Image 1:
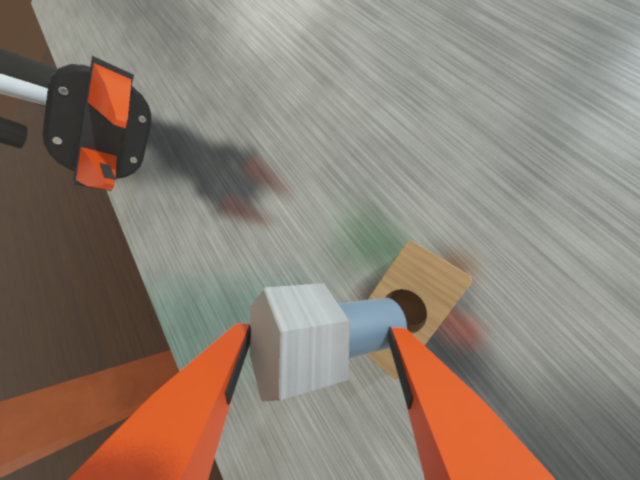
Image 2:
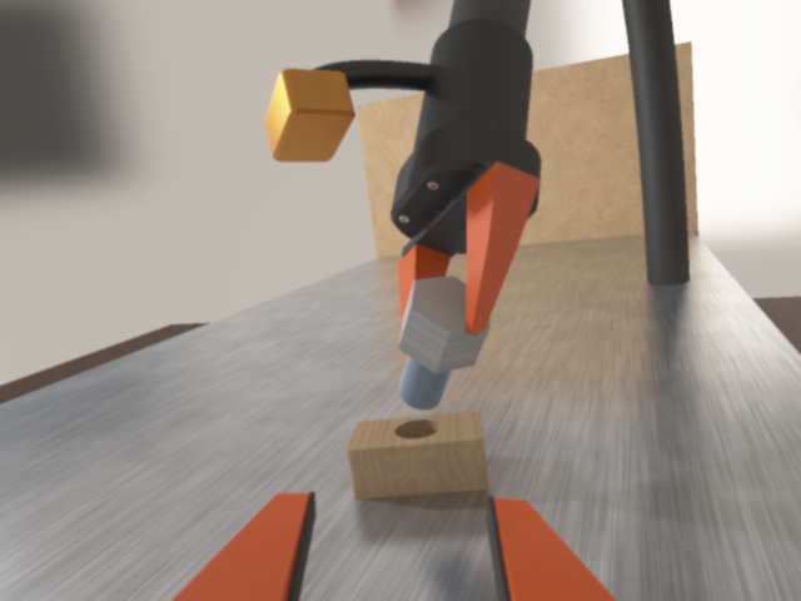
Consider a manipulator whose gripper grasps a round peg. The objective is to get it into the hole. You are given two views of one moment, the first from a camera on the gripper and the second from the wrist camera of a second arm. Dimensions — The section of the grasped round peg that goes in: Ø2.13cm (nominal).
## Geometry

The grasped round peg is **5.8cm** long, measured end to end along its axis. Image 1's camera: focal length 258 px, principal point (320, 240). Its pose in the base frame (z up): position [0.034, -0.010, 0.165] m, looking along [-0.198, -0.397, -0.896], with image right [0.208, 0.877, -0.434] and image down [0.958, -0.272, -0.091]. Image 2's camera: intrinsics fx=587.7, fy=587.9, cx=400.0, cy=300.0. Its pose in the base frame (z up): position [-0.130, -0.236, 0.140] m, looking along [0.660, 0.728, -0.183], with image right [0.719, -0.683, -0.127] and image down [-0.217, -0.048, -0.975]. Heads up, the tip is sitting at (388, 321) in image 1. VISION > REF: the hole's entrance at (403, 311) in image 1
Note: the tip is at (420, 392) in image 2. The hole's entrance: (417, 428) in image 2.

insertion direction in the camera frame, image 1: [0.43, 0.09, 0.90]
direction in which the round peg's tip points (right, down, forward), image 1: [0.87, 0.02, 0.49]
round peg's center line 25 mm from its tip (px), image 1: (342, 330)
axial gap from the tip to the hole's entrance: 19 mm

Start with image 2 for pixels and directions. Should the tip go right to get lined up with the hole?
no

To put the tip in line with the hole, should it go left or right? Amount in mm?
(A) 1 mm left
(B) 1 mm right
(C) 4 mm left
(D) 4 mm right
C
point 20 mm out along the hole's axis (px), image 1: (396, 318)

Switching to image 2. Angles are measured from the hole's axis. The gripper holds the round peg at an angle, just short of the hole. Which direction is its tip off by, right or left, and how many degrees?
Left, 18 degrees

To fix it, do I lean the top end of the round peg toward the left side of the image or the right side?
Left side
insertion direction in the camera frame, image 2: [0.13, 0.97, 0.18]
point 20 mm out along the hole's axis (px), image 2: (412, 390)
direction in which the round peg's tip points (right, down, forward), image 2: [-0.20, 0.75, 0.63]

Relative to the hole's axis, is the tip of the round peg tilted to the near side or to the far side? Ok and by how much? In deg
30° to the far side

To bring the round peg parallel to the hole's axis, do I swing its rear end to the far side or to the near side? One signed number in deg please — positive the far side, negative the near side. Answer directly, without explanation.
30
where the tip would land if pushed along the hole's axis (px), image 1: (395, 314)

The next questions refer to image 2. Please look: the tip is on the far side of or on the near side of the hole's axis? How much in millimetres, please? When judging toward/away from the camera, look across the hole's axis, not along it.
2 mm to the near side
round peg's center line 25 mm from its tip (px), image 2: (432, 356)
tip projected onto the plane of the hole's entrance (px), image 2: (425, 430)
